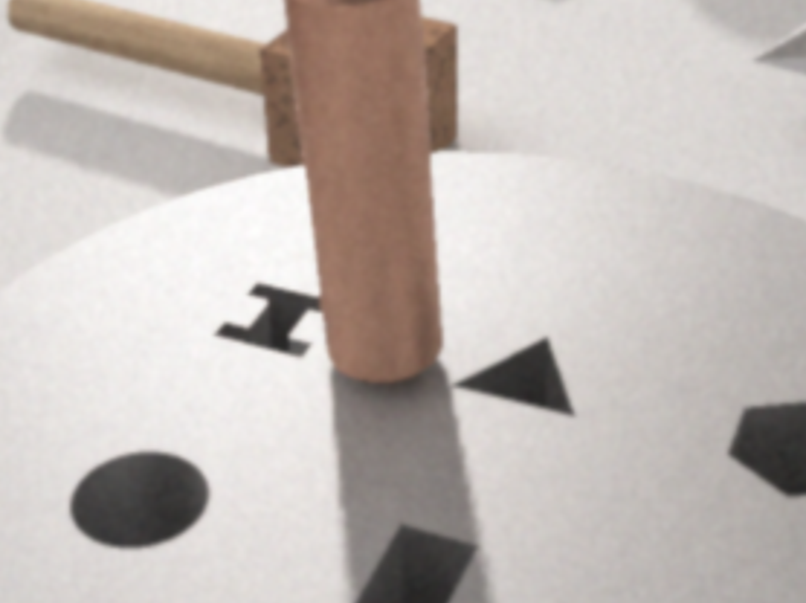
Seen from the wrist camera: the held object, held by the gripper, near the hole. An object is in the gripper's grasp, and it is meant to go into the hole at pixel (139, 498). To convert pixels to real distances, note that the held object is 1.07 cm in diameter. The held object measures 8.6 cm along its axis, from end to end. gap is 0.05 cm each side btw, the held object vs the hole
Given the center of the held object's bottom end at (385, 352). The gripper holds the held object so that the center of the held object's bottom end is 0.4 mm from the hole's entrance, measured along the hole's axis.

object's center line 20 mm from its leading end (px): (367, 167)
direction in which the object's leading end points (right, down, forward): [0.10, 0.81, 0.58]
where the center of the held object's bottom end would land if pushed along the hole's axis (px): (385, 356)
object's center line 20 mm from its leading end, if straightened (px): (380, 166)

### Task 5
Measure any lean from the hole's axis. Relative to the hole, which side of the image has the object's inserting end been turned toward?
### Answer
Right

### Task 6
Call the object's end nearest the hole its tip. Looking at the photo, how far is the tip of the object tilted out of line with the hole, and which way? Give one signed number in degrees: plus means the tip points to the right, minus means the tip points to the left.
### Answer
3°

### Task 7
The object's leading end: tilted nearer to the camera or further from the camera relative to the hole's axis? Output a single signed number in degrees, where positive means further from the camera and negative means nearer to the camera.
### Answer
0

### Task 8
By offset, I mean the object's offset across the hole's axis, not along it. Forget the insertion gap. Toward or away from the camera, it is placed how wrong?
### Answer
Too far away from the camera
